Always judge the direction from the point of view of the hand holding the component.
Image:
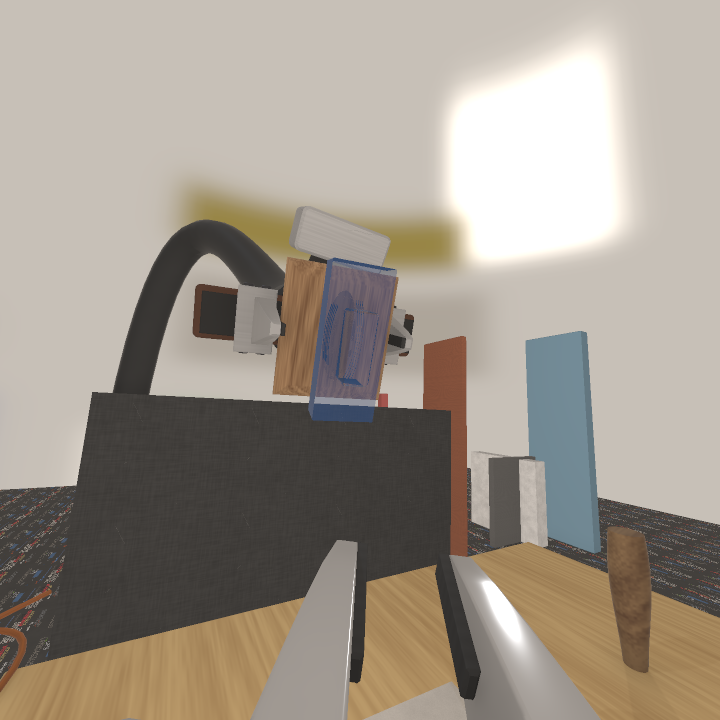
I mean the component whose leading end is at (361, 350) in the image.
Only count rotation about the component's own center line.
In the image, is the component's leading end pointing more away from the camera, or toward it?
toward
